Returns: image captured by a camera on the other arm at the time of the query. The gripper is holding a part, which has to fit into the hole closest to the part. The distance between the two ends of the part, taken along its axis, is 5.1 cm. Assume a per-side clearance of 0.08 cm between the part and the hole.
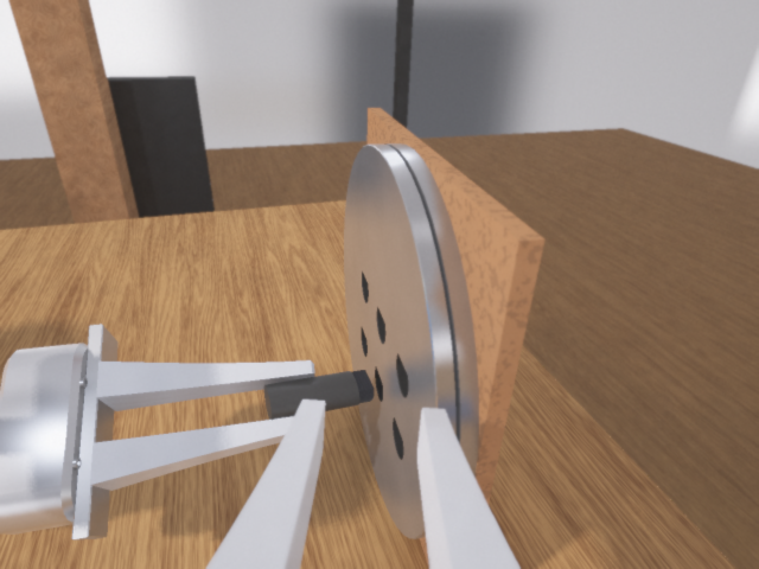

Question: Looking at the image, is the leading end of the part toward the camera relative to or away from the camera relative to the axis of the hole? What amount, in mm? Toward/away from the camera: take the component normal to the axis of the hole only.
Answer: Hard to tell from this view: probably between 10.0 mm toward and 3.0 mm away. I'd look again from closer, or from another side.
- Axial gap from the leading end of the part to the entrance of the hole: 5.4 mm
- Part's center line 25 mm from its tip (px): (321, 393)
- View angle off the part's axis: 71°
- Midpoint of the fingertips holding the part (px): (317, 396)
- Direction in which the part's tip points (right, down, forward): [0.92, -0.09, 0.37]
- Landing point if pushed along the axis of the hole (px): (378, 383)
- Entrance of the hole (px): (378, 383)

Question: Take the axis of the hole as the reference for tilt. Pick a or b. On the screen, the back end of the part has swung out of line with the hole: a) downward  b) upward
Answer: a

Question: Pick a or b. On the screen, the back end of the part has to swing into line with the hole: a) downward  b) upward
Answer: b

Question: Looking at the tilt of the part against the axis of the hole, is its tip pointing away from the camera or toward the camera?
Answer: Away

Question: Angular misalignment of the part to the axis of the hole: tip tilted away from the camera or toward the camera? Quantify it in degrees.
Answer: 9° away
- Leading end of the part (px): (368, 385)
